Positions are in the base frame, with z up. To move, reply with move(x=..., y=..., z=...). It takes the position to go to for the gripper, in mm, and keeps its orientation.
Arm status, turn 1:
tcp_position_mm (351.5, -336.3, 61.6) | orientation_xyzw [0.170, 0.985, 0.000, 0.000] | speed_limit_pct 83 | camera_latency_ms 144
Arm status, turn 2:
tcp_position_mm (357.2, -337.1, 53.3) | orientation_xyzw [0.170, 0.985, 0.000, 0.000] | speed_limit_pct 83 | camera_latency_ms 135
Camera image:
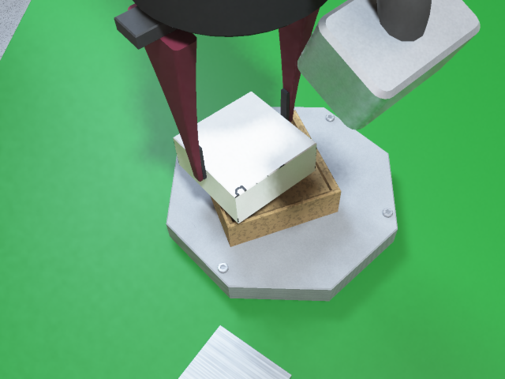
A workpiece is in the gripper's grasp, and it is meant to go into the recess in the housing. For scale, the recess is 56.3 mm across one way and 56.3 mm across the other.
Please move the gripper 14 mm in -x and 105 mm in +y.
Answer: move(x=343.2, y=-232.1, z=53.3)
